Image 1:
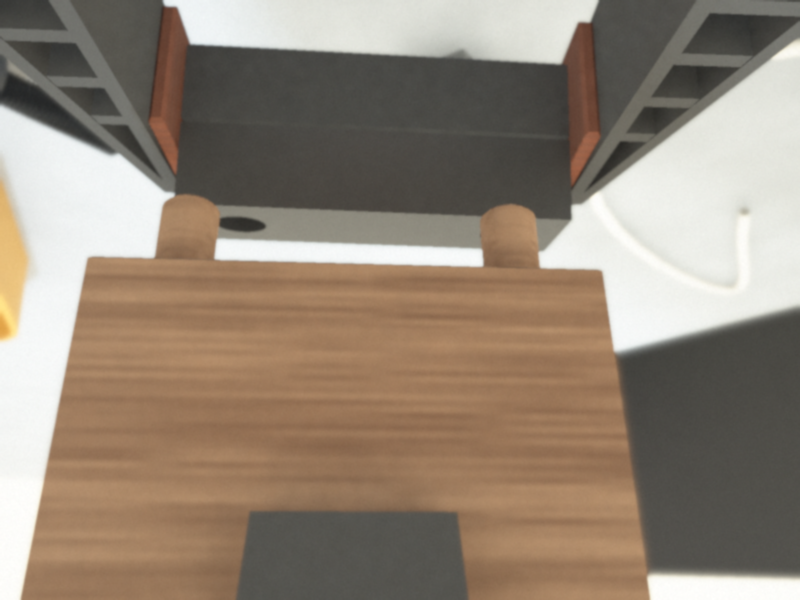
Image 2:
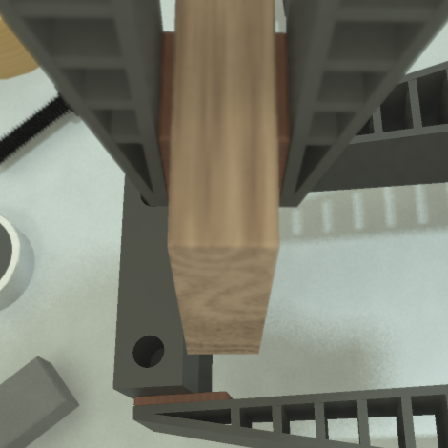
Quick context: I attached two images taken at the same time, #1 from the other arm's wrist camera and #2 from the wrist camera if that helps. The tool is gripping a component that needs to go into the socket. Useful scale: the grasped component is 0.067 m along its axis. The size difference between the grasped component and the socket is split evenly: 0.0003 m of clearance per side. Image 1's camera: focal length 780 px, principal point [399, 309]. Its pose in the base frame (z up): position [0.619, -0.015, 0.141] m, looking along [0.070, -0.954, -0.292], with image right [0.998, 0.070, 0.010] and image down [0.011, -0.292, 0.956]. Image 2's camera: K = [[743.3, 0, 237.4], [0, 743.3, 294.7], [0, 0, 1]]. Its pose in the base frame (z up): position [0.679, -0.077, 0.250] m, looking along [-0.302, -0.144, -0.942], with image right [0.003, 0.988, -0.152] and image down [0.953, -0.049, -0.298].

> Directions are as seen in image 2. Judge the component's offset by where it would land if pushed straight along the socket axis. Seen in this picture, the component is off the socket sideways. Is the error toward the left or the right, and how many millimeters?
Toward the right, 17.8 mm
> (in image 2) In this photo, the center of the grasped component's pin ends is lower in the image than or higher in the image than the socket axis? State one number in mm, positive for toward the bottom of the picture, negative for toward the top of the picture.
-3.3
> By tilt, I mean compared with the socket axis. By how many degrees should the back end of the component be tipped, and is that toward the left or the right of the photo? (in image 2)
14.9°, toward the left.
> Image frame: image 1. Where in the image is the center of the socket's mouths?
[374, 229]
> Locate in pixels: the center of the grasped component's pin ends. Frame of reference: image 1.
[351, 212]
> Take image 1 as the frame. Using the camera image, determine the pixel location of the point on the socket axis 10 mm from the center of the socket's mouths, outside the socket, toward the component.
[372, 296]
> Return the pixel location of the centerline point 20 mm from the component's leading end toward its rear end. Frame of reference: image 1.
[348, 363]
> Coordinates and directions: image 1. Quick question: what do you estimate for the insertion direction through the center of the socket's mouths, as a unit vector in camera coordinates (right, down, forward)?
[0.02, -0.98, 0.21]
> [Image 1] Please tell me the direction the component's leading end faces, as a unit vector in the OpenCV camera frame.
[-0.01, -0.89, 0.45]
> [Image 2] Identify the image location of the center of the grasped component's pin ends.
[223, 242]
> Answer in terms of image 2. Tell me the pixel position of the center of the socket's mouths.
[151, 268]
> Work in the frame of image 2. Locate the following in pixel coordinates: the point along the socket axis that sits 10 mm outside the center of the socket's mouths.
[135, 252]
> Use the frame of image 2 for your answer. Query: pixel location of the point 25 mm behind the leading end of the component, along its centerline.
[224, 190]
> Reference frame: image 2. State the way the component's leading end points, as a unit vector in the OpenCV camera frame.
[-0.02, 0.31, 0.95]
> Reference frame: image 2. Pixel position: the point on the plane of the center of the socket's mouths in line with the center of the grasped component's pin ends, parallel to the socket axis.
[227, 248]
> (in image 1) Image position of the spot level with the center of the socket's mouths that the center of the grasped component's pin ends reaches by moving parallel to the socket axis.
[352, 184]
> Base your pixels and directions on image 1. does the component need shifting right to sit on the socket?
yes
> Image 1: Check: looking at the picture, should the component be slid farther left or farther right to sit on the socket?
Farther right
